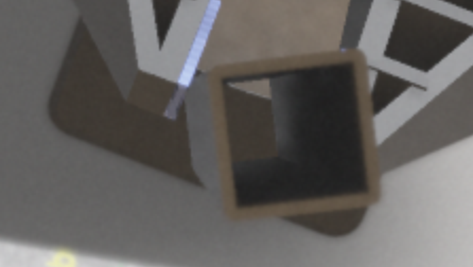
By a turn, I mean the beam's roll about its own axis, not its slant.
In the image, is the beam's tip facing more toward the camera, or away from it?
toward
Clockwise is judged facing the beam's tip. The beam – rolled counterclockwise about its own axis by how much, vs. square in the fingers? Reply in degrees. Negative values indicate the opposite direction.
29
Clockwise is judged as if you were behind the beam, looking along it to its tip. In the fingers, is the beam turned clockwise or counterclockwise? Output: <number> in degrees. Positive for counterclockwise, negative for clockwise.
-29
